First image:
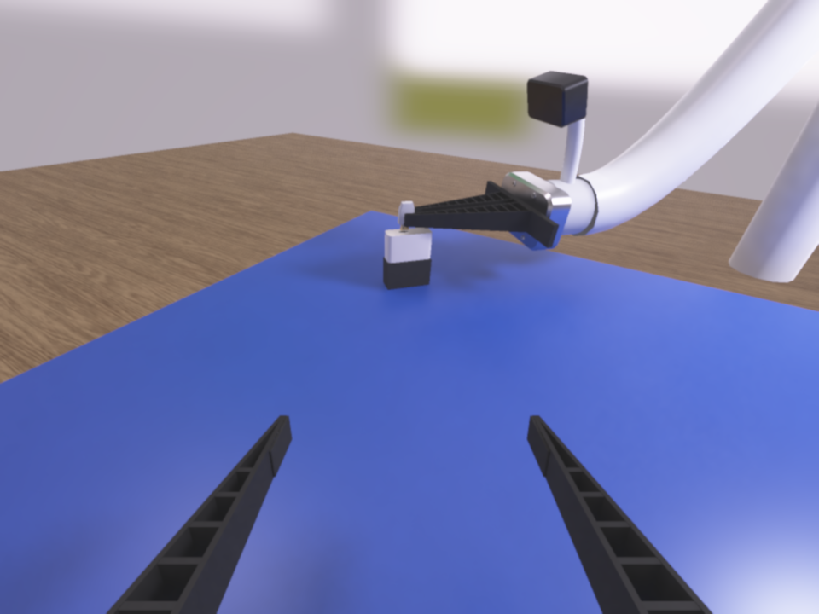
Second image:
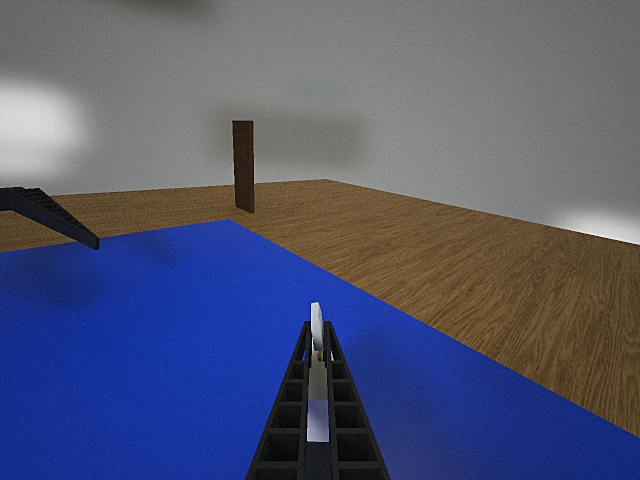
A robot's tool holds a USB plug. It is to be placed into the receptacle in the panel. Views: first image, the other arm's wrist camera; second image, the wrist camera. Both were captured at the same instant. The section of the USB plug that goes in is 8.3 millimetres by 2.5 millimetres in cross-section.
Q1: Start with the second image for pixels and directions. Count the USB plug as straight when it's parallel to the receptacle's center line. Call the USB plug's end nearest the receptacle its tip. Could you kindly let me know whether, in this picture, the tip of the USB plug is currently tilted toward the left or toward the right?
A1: The tip is tilted toward the right.
